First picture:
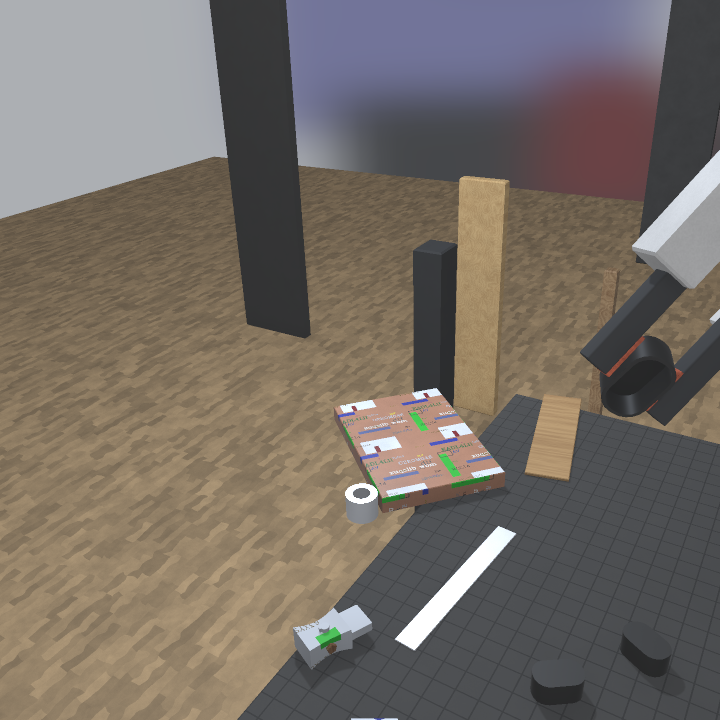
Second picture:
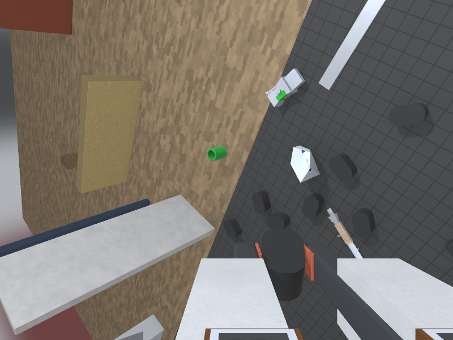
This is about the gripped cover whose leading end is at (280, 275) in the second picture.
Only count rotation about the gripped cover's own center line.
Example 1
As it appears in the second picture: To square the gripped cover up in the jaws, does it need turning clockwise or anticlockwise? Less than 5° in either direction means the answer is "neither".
Anticlockwise
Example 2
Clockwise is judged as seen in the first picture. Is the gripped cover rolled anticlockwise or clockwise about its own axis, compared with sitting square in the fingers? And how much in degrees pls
Anticlockwise, 8°
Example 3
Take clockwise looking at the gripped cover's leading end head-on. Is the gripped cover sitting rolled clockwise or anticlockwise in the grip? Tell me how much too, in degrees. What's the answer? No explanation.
Anticlockwise, 8°
